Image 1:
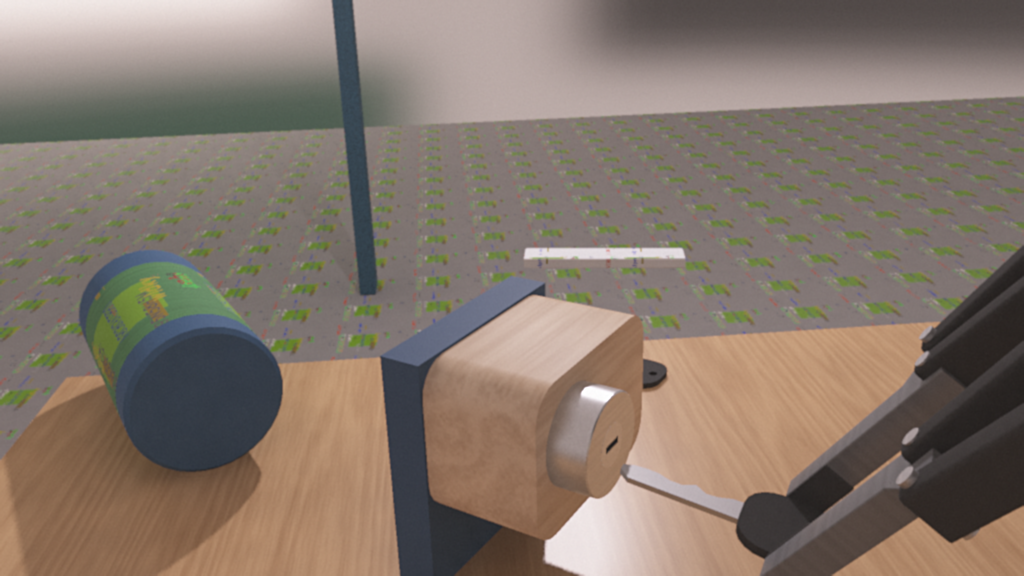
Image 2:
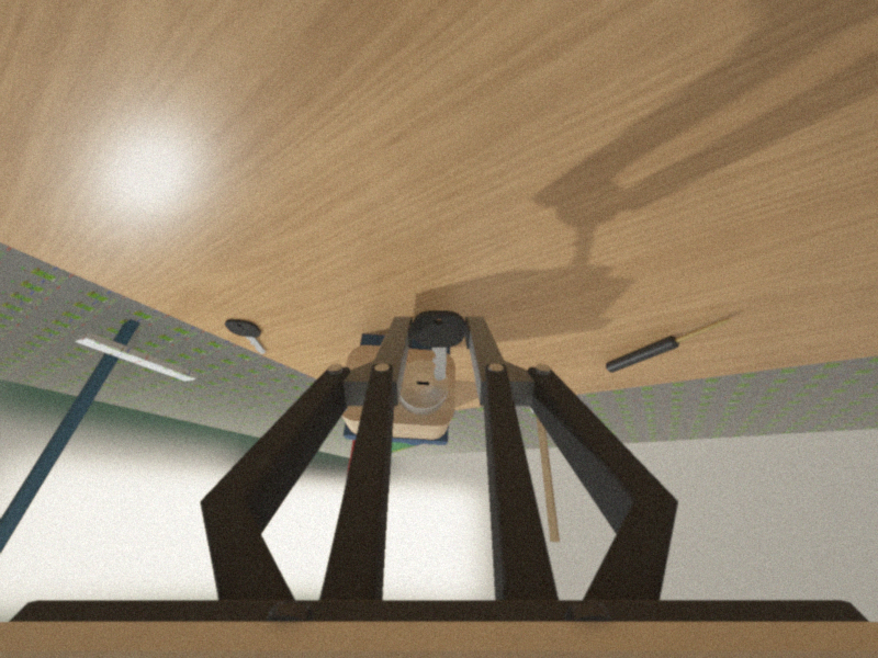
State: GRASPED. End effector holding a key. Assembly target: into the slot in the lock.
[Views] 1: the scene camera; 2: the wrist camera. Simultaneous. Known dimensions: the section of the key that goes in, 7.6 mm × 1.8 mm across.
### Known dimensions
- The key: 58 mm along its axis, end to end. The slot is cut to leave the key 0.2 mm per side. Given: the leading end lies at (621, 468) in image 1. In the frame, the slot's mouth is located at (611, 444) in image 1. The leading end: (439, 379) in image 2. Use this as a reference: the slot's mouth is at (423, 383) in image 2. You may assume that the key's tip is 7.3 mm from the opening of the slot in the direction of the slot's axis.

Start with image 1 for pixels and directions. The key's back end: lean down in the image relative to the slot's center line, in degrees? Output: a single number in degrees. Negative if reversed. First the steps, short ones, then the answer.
Leading end at (621, 468)
30 mm back along its center line: (728, 508)
If it were straight, that would be at (727, 499)
The difference has a component of 8.4 px down in the image
At about 3.87 px/mm, that's 8.4 / 3.87 = 2.2 mm
Its back end leans asin(2.2 / 30) = 4° that way, so its leading end points up in the image
Answer: 4
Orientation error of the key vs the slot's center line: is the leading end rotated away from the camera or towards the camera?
Towards
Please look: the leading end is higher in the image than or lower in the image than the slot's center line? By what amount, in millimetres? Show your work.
Leading end at (621, 468), slot at (611, 444)
Gap along the axis ≈ 7.3 mm
Pushed straight in, it lands at (597, 461)
Its miss has a component of 19.7 px down in the image
Scale that way ≈ 3.56 px/mm
Offset = 19.7 / 3.56 = 5.5 mm
Answer: Lower, 5.5 mm
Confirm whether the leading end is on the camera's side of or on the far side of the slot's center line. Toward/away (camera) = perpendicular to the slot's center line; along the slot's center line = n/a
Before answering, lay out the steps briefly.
Image 1: leading end at (621, 468), slot at (611, 444)
Image 2: leading end at (439, 379), slot at (423, 383)
Let g be the gap along the axis, d the offset away from image 1's camera, and s the offset downward in image 1
s ≈ 5.5 mm
In image 1 it looks 4.2 mm out along the axis: 0.93 g + 0.37 d = 4.2
In image 2 it looks 8.9 mm across the axis (right is positive): -0.87 d + 0.5 s = 8.9
Solving: g = 7.3 mm, d = -7.1 mm
Answer: Camera's side
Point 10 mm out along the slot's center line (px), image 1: (644, 454)
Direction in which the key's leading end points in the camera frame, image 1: [-0.89, -0.28, 0.35]
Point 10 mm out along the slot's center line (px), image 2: (424, 377)
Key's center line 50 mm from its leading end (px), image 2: (439, 323)
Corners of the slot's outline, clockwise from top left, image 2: (416, 381), (429, 382), (429, 385), (416, 384)
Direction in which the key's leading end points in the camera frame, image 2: [0.00, 0.64, 0.77]
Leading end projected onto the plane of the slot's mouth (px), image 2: (437, 383)
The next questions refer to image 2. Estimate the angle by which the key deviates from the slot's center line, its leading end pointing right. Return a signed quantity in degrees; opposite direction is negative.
7
